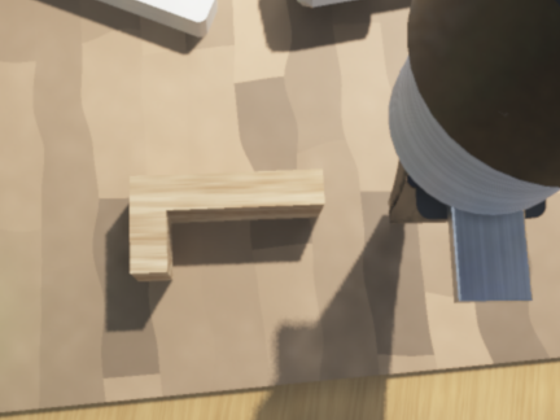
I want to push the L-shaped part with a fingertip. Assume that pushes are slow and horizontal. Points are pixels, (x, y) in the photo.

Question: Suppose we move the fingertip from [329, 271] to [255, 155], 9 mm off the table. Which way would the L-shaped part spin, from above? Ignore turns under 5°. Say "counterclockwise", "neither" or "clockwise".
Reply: counterclockwise
